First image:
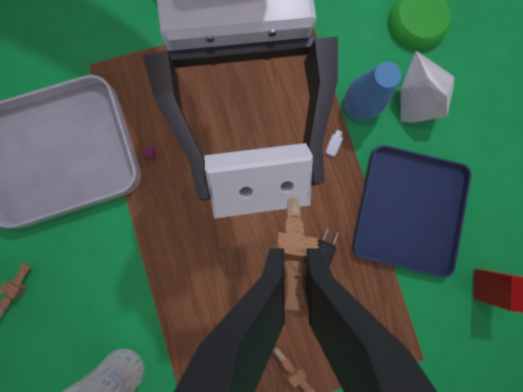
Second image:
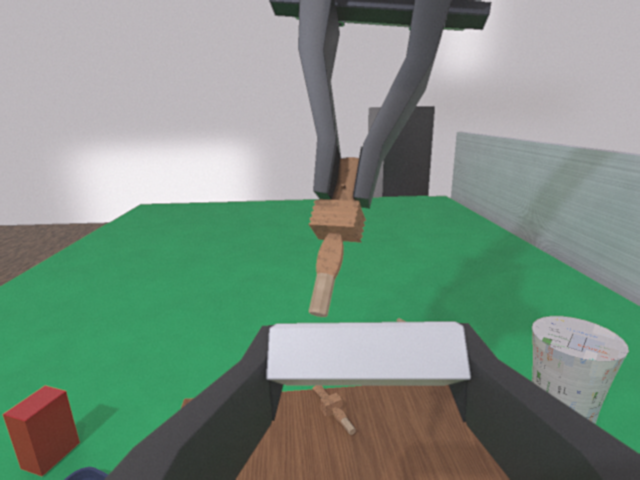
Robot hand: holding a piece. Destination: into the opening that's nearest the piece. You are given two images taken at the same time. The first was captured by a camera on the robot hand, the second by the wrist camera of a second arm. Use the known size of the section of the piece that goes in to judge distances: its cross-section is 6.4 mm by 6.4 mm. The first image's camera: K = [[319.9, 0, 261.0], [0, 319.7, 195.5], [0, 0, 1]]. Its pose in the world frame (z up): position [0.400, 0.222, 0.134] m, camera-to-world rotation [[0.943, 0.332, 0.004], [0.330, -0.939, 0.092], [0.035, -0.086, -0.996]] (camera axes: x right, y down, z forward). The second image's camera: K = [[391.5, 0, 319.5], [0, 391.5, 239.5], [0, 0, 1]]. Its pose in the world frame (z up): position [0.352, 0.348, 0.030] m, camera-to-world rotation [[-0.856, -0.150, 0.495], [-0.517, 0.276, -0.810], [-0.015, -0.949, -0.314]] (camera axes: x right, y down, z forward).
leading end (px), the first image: [293, 201]
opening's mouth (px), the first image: [287, 186]
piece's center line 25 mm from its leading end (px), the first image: [294, 233]
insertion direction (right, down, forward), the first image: [-0.15, -0.59, 0.79]
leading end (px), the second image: [317, 314]
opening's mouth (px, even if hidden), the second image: [321, 332]
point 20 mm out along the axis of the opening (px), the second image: [321, 276]
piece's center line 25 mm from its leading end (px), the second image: [331, 251]
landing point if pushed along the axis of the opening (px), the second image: [317, 335]
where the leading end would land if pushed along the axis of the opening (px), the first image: [290, 193]

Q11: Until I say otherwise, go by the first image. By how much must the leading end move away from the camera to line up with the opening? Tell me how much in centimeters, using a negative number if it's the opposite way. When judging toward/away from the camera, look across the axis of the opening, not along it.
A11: -0.5

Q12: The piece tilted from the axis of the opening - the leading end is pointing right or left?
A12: right

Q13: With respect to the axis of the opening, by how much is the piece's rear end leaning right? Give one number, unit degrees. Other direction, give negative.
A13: -12

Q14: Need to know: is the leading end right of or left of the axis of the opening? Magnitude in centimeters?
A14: 0.0 cm
